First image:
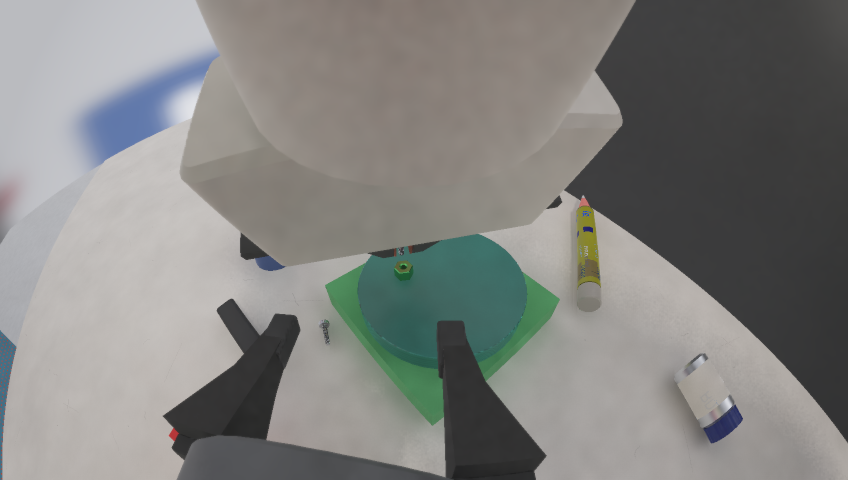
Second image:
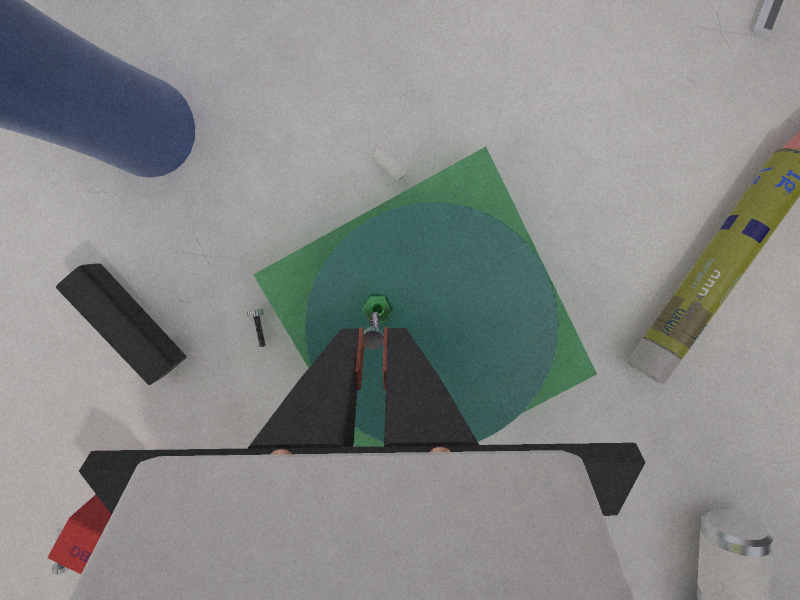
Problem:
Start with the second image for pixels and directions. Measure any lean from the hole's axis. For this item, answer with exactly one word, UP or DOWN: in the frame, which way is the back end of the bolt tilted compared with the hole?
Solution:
DOWN
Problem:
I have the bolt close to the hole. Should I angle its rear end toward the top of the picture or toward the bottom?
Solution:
Top
